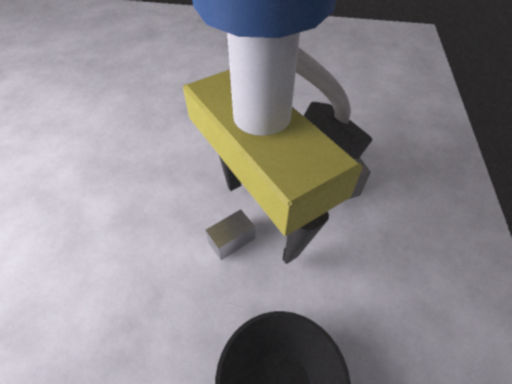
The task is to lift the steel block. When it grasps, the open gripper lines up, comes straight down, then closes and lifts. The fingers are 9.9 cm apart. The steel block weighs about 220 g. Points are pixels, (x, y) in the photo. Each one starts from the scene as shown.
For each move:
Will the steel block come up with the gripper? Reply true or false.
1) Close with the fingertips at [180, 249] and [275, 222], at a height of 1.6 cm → true
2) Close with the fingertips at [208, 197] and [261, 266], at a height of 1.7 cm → true
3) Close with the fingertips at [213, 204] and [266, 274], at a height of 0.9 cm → true
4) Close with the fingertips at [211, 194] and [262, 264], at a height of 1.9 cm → true
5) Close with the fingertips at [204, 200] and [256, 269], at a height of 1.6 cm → true
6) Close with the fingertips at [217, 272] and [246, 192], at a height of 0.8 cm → true
